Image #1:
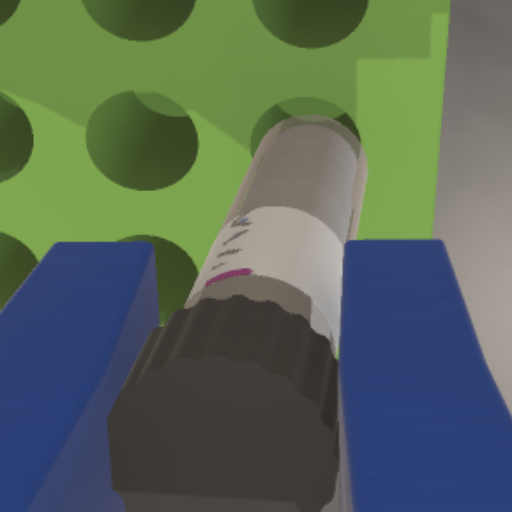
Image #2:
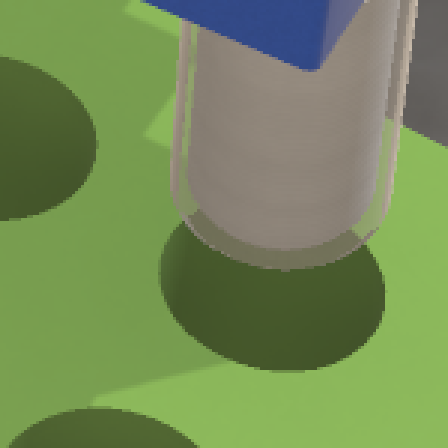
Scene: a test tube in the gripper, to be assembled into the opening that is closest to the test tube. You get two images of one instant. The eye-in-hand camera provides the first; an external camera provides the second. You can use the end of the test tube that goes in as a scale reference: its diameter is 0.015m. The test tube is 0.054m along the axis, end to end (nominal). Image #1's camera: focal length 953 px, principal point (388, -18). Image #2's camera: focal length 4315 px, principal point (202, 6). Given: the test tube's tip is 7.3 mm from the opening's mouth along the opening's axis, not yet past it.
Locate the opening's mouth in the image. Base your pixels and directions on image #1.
(306, 147)

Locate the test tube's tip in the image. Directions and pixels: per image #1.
(312, 164)

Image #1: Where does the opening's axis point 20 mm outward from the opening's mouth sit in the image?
(295, 225)

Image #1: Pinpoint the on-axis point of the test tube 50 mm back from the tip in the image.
(231, 421)

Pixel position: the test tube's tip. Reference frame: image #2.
(279, 191)

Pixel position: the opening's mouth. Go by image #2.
(272, 282)

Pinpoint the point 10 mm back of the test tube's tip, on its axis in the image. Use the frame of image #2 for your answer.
(290, 94)

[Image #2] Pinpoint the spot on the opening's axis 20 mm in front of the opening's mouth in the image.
(322, 84)

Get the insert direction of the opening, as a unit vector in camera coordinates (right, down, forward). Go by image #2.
[-0.15, 0.69, 0.71]

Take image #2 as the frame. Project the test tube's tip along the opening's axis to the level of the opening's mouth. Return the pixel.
(262, 261)

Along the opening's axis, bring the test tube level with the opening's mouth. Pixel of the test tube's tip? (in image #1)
(315, 138)

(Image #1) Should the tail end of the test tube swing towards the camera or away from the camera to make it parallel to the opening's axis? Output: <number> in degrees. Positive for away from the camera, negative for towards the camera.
3.4

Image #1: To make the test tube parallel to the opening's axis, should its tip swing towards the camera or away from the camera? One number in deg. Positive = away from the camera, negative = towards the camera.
-3.4

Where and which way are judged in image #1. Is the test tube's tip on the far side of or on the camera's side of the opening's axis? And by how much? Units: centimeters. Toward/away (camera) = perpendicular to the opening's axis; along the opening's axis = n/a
Camera's side, 0.16 cm

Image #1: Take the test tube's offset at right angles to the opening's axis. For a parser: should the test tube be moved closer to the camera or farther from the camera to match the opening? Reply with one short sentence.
It should be moved farther from the camera.

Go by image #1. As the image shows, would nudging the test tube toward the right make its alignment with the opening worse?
Yes

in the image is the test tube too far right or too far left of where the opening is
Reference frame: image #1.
too far right
